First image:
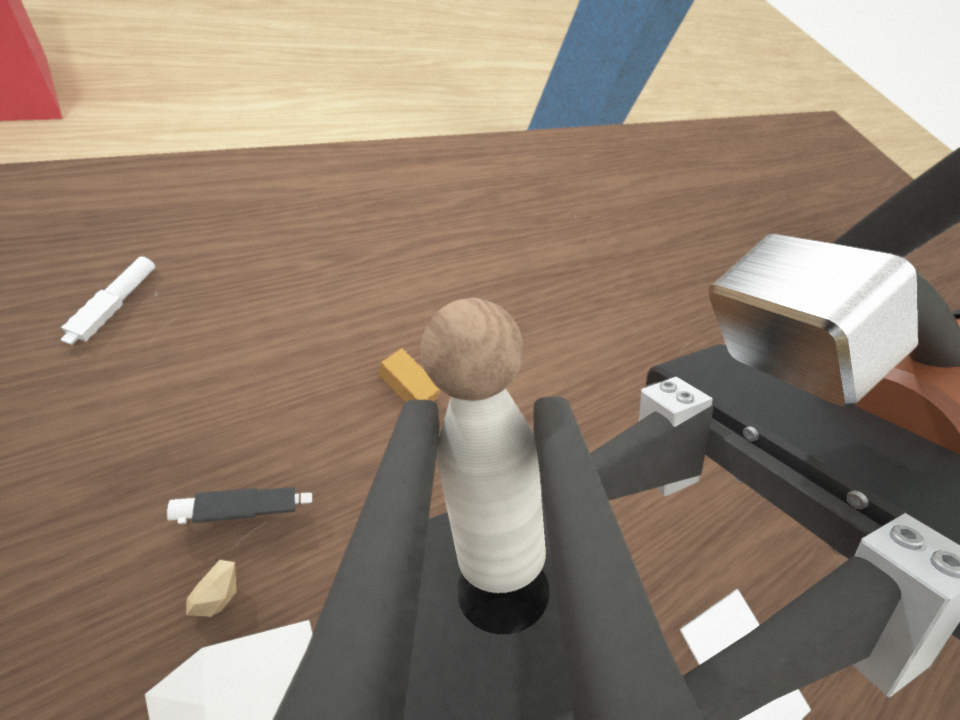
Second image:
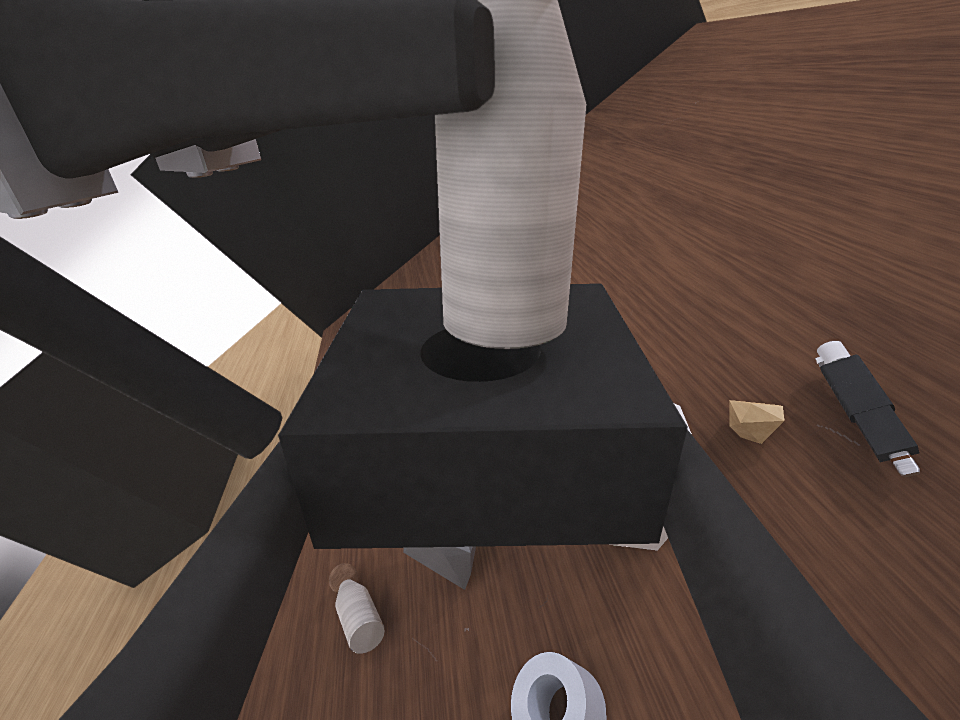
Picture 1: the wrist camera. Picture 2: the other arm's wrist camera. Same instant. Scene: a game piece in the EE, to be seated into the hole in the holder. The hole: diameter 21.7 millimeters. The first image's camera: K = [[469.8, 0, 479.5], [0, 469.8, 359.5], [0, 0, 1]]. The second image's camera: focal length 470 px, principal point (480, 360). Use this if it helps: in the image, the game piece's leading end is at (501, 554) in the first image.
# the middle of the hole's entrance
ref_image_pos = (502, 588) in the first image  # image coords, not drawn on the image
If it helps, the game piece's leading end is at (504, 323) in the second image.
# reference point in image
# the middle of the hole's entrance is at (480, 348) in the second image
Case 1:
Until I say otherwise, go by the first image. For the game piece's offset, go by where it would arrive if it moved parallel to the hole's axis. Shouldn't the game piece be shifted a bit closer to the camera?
Yes
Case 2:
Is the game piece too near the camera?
No
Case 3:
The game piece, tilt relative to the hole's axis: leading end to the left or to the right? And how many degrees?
right, 3°
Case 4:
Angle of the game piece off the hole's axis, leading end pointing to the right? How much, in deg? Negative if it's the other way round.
3
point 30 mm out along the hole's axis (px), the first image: (497, 493)
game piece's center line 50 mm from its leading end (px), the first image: (475, 371)
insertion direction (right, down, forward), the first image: [0.06, 0.88, 0.47]
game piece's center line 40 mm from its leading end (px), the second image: (511, 41)
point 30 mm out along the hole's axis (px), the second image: (474, 172)
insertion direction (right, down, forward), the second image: [0.03, 0.86, 0.51]
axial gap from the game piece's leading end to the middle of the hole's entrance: 6.0 mm
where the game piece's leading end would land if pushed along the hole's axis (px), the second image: (504, 353)
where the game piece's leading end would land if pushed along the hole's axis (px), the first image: (502, 571)
